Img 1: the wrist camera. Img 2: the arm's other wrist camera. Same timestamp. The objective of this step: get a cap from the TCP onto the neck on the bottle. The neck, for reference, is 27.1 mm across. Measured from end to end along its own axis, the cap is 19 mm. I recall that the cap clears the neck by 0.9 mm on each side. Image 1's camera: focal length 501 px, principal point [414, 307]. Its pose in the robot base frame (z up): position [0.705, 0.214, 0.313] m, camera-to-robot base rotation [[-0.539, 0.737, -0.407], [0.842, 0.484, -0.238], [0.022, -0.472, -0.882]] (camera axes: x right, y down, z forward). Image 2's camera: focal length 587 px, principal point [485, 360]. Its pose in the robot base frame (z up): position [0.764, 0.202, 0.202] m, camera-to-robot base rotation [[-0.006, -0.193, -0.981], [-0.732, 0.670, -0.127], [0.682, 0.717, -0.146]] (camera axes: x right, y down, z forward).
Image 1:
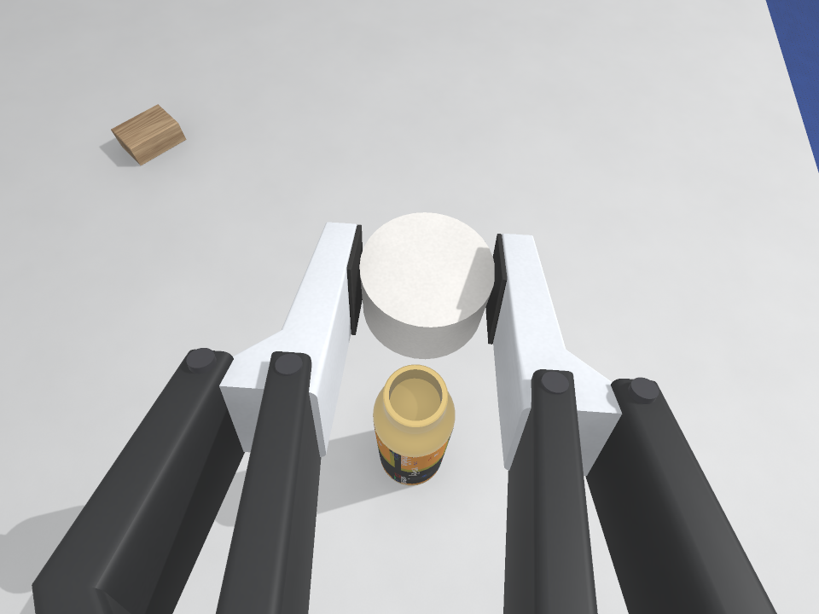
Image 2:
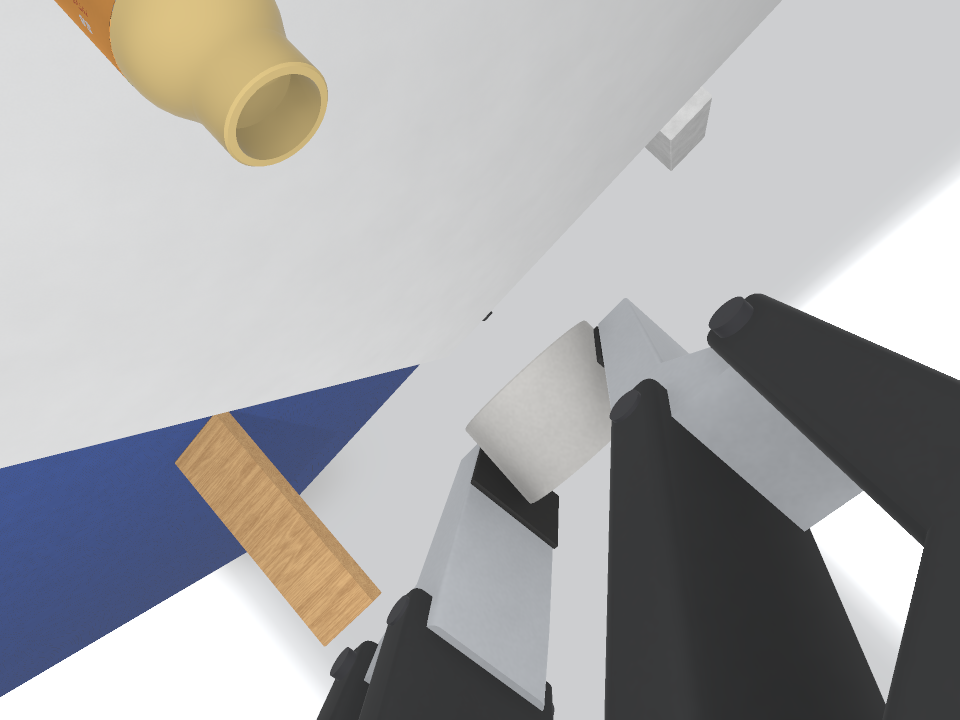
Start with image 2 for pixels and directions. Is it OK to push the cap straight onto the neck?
Yes. It's lined up and straight, so push it straight on.
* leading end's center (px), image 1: [422, 304]
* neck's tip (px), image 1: [415, 394]
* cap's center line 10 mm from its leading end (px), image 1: [425, 285]
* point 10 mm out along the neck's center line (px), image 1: [416, 386]
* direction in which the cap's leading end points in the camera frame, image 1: [-0.05, 0.47, 0.88]
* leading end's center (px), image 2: [525, 375]
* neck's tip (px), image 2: [280, 119]
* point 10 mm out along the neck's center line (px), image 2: [309, 148]
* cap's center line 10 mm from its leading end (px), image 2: [558, 412]
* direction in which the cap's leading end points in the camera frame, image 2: [-0.67, -0.73, 0.13]
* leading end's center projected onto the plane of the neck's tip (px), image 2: [279, 119]
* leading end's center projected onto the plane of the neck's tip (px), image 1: [415, 395]
